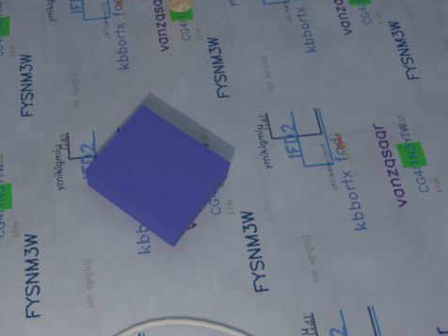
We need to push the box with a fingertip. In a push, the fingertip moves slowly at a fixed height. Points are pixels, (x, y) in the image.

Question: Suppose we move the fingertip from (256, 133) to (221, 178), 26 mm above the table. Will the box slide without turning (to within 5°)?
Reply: No.
